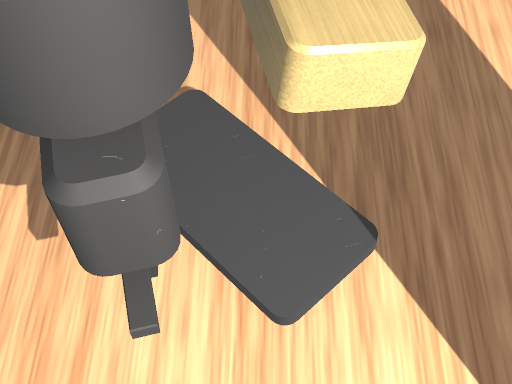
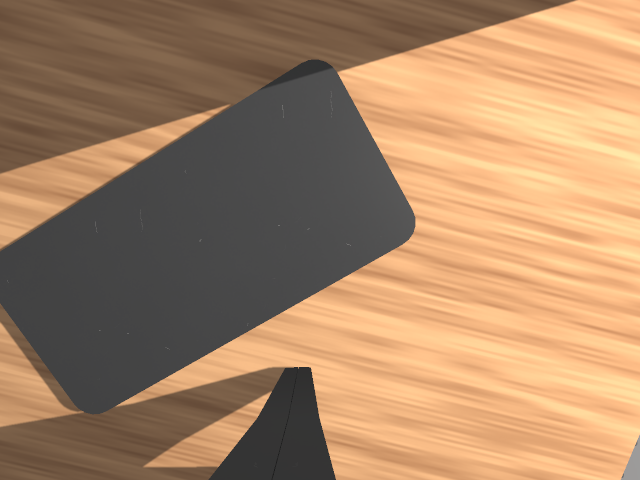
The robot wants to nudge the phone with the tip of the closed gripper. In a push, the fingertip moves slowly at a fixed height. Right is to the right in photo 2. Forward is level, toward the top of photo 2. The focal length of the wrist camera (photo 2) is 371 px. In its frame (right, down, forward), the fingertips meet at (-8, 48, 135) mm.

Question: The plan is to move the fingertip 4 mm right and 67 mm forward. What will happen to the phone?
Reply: It slides, and turns counterclockwise by about 25° (seen from above).
